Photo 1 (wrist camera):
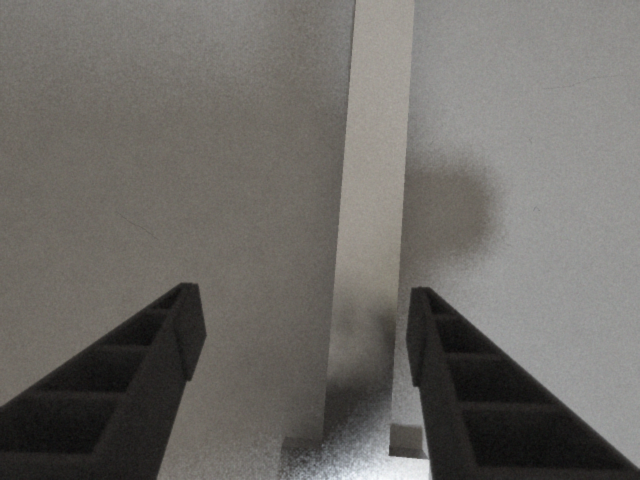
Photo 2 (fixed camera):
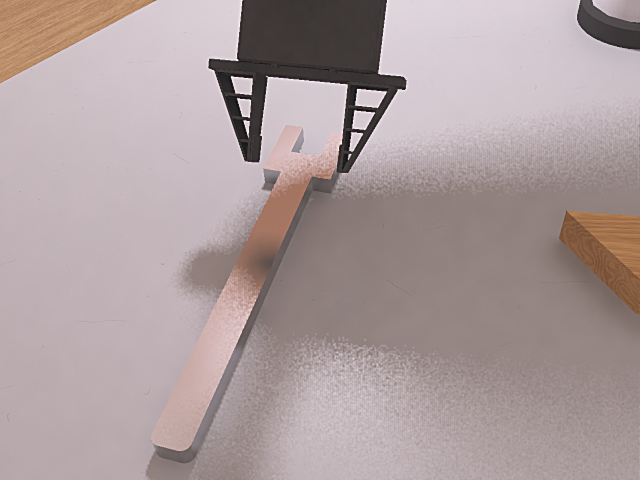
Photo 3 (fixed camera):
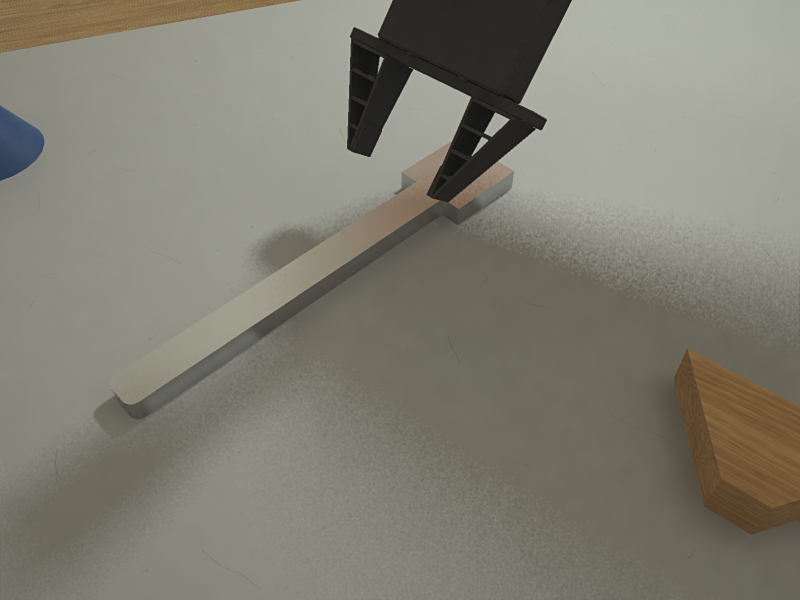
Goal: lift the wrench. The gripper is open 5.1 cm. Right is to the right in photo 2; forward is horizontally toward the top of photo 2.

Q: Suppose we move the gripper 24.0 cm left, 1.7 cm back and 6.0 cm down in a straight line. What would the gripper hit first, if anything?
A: The table
